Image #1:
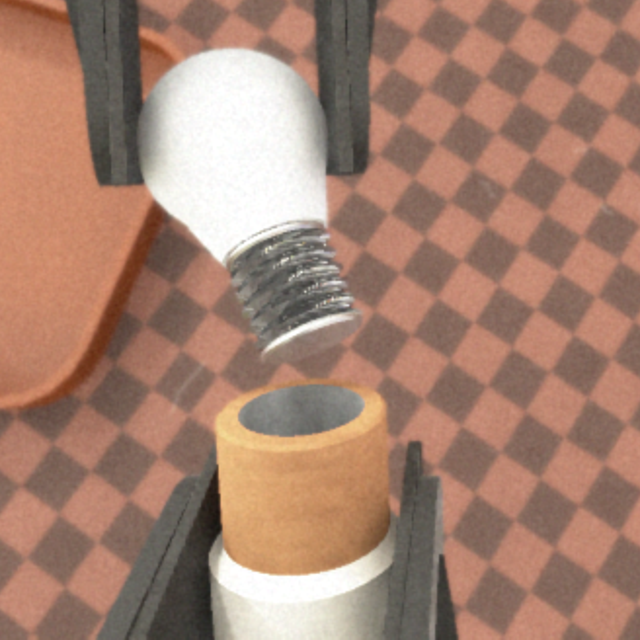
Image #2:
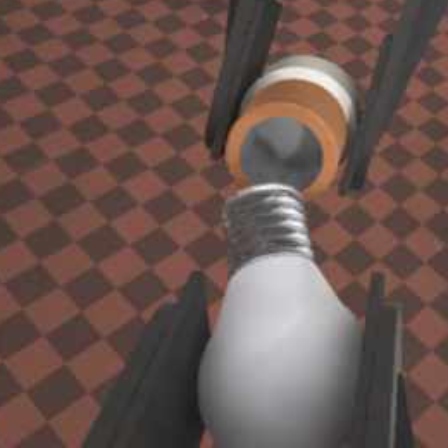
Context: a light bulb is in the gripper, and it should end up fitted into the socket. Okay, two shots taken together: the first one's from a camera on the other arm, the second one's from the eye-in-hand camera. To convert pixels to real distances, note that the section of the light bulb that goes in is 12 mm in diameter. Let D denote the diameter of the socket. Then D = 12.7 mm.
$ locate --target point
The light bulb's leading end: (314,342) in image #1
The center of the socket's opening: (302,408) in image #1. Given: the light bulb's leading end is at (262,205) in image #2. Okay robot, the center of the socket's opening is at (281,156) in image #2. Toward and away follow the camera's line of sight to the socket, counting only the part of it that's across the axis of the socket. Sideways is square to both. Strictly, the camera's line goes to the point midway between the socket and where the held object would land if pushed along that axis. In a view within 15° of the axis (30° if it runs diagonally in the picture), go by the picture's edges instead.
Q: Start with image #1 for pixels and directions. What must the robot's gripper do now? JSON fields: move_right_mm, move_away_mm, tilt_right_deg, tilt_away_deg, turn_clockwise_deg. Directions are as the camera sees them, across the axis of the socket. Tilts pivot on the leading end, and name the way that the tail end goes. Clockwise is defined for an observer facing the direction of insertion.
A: {"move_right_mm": -1.6, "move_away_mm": -5.7, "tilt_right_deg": 18, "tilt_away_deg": -33, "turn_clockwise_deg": 0}
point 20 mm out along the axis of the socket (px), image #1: (292,215)
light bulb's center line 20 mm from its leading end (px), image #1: (251,182)
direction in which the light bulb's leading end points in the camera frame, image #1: [0.42, 0.85, -0.31]
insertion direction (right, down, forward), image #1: [0.02, 0.99, 0.16]
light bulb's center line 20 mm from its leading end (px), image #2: (281,335)
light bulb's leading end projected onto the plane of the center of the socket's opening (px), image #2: (269,191)
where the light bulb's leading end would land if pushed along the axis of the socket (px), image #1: (316,386)
